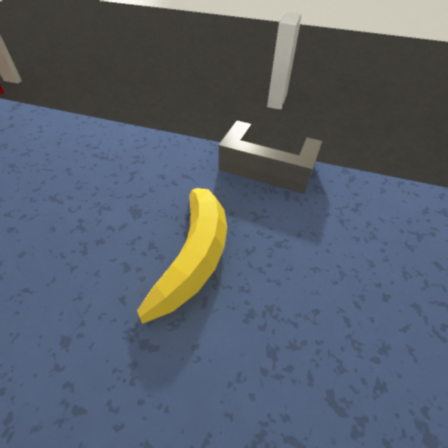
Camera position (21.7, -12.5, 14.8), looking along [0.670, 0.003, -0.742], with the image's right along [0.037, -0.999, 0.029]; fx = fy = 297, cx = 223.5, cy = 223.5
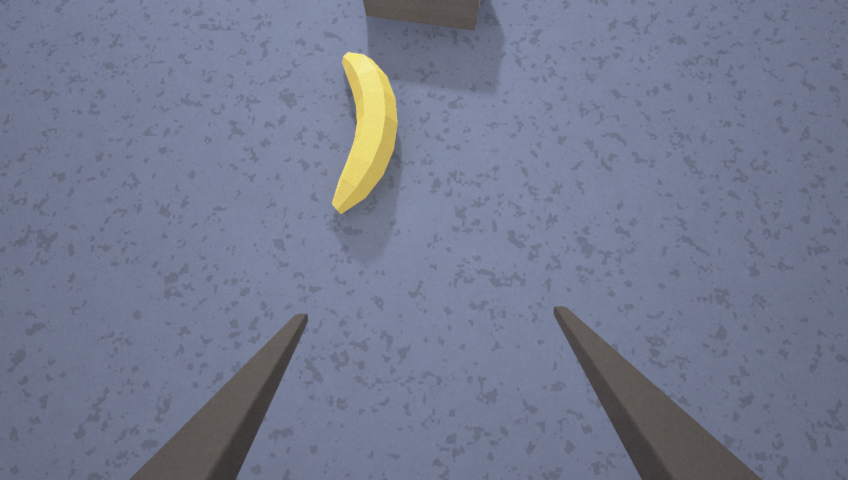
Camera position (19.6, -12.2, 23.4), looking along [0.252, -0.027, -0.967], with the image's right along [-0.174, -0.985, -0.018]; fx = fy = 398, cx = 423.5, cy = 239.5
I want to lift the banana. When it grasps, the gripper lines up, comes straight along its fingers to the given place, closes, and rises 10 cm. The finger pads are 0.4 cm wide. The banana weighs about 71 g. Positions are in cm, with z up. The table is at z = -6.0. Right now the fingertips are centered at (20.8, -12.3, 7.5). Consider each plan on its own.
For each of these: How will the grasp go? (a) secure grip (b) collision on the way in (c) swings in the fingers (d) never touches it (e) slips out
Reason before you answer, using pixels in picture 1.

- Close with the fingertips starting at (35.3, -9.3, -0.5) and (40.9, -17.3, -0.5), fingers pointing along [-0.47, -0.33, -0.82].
Open fingertips: (178, 224) and (285, 178)
Their height above the table: 5.5 cm
Way in: clear.
Between the pads: nothing. They close 3.2 cm short of it.
Answer: d

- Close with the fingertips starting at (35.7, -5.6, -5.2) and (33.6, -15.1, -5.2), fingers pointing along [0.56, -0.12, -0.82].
Open fingertips: (138, 256) and (255, 284)
Their height above the table: 0.8 cm
Way in: clear.
The fingers overlap it by 2.4 cm from their tips.
Width at the pads: 3.3 cm
Once gripped, the pads press on it about 15° from head-on.
Weight: about 71 g
Center of mass: (197, 243)
The pads can hold that.
Answer: a

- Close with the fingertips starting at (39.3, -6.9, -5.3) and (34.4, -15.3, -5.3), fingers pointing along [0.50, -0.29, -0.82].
Open fingertips: (162, 225) and (258, 276)
Their height above the table: 0.7 cm
Way in: clear.
The fingers overlap it by 2.6 cm from their tips.
Width at the pads: 3.4 cm
Once gripped, the pads press on it about 20° from head-on.
Weight: about 71 g
Center of mass: (197, 243)
The pads can hold that.
Answer: a

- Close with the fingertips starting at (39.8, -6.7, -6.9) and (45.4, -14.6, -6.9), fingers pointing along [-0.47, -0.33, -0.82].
Open fingertips: (163, 232) and (246, 197)
Their height above the table: -0.9 cm
Way in: a finger hits the U-shaped block at (233, 148).
Answer: b

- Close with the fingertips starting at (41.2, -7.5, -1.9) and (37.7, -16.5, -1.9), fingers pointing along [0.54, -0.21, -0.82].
Open fingertips: (167, 183) and (276, 217)
Their height above the table: 4.1 cm
Way in: clear.
Between the pads: nothing. They close 1.6 cm short of it.
Answer: d
